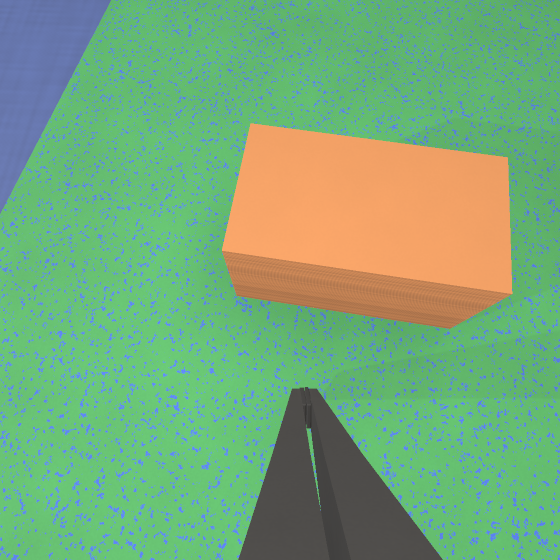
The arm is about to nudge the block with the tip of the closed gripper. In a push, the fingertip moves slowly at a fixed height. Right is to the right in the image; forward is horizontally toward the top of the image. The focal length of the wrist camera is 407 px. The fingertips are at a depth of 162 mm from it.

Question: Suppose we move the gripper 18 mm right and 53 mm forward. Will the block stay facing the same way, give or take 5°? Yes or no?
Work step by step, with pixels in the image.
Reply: The push goes from (304, 398) to (342, 273).
In the image, it goes mostly up.
The center of mass is at (357, 234). Projected to the push's height, it's at (350, 251).
The push's line passes through the center of mass.
Pushing up, through the center of mass, slides it with almost no turn.
Answer: Yes
